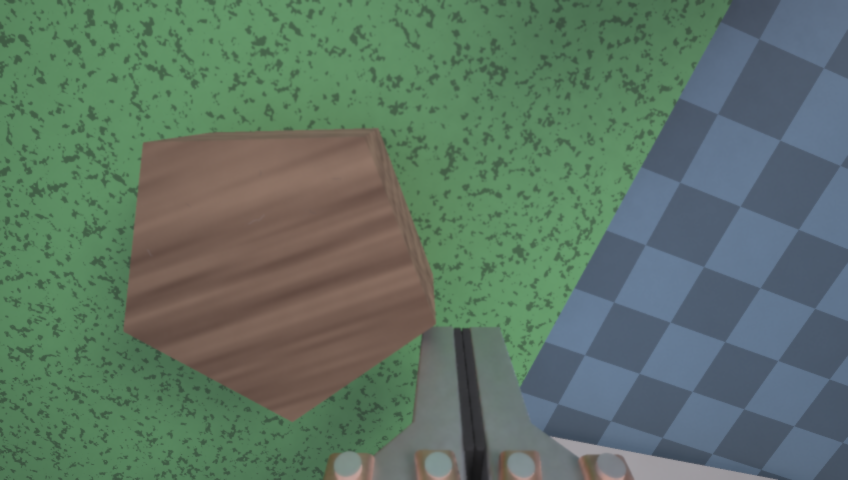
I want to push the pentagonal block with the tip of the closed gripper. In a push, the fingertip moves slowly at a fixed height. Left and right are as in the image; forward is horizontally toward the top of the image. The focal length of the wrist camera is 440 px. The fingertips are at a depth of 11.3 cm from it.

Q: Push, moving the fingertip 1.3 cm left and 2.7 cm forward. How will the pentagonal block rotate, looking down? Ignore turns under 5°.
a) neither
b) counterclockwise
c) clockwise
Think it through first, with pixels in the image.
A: The push goes from [459, 359] to [408, 258].
In the image, it goes mostly up.
The center of mass is at [292, 257]. Projected to the push's height, it's at [281, 269].
The push's line passes right of the center of mass.
Pushing up, right of the center of mass, turns it counterclockwise.
Answer: b

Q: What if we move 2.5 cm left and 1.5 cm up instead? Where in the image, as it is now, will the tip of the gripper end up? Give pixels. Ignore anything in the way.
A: [352, 397]

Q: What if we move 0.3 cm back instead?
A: [458, 368]
